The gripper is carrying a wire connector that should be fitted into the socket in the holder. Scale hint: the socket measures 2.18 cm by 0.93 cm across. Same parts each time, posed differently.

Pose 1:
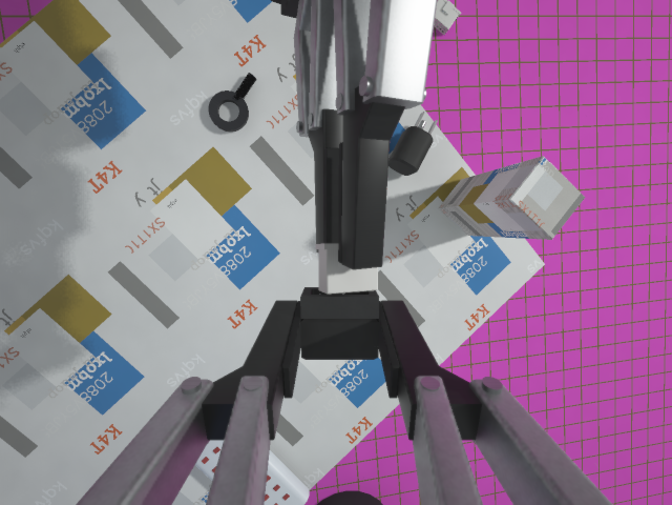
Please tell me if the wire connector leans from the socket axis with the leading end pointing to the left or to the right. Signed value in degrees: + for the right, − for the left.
0.4

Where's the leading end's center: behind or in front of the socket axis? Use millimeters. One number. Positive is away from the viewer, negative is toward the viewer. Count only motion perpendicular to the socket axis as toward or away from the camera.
-1.7

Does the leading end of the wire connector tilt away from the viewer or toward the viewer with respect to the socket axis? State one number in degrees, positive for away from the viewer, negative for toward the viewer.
-4.9

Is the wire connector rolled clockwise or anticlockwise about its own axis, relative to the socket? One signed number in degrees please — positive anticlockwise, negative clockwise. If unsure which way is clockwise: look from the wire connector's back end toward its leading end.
24.0

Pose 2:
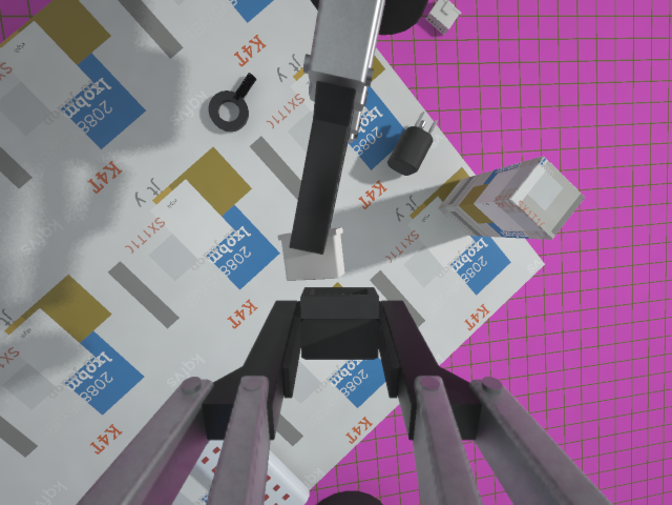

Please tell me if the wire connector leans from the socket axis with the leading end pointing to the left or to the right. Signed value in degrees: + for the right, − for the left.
6.5

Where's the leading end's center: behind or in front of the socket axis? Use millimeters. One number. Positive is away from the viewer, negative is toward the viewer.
0.8

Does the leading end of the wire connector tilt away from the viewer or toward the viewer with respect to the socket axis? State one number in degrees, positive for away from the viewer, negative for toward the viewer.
0.3

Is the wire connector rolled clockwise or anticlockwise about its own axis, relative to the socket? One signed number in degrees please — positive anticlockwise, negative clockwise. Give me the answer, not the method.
-16.0

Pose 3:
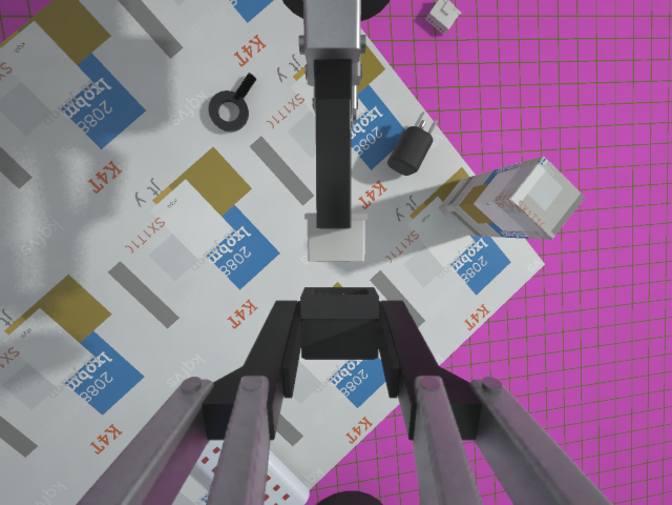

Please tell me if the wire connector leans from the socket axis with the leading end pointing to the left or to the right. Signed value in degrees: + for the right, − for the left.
0.0

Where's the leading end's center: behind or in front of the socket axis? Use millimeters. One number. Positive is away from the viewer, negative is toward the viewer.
1.9

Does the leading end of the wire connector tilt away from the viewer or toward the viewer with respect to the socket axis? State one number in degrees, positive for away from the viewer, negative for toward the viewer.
2.9

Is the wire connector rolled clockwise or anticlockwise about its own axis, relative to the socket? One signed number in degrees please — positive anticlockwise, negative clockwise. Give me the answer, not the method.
-1.0

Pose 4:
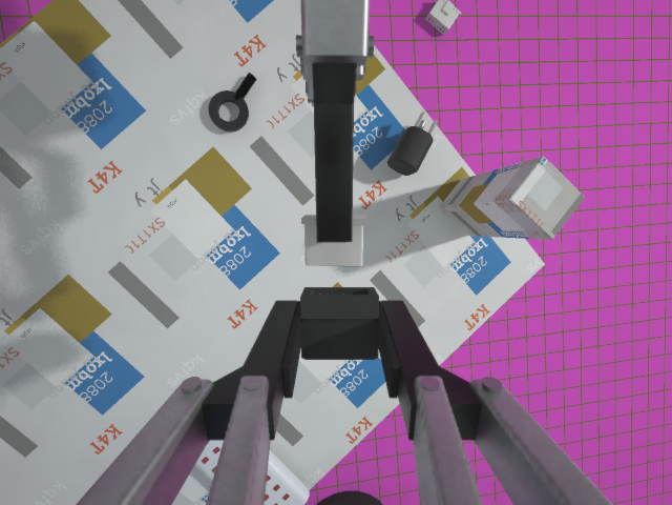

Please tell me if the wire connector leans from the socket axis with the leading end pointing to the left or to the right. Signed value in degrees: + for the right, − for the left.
0.2

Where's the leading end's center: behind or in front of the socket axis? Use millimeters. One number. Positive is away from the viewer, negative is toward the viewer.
0.1

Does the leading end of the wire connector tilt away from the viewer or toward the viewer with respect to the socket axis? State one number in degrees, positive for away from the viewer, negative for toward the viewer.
8.6

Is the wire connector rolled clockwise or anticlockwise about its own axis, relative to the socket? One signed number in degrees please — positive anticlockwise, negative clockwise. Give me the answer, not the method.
-5.1

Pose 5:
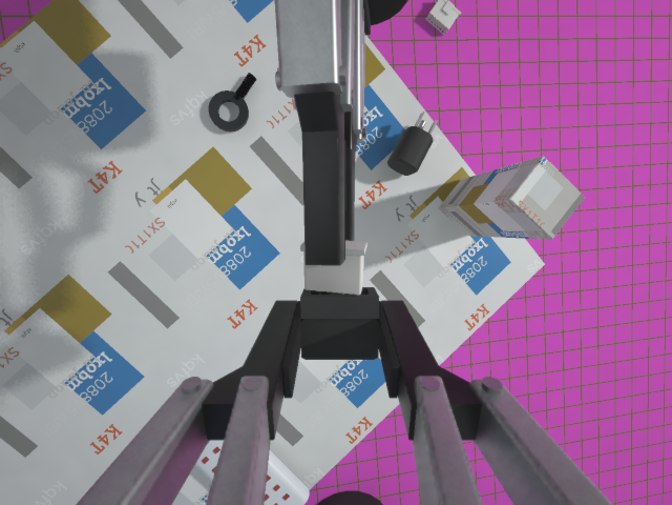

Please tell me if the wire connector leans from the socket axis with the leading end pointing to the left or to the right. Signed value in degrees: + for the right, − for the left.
-0.3

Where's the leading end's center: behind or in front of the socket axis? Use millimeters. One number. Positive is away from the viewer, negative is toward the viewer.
-0.4

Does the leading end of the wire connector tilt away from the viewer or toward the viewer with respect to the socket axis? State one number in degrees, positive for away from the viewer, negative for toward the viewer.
14.2

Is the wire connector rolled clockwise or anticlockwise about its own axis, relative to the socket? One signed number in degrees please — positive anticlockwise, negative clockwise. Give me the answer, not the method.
-10.6

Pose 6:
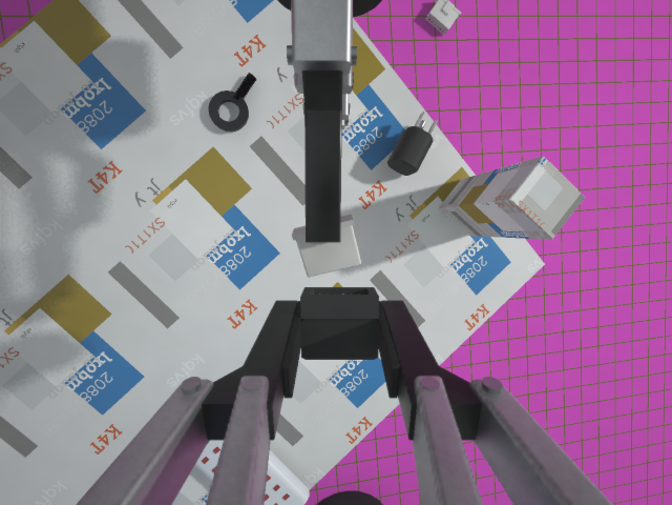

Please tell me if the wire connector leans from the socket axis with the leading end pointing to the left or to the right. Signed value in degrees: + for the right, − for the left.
14.3

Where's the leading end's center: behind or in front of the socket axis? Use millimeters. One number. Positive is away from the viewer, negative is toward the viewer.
2.9

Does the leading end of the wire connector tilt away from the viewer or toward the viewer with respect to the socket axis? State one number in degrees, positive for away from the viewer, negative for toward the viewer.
13.8

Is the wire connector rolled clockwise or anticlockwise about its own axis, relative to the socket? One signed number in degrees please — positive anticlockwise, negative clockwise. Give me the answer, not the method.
0.0
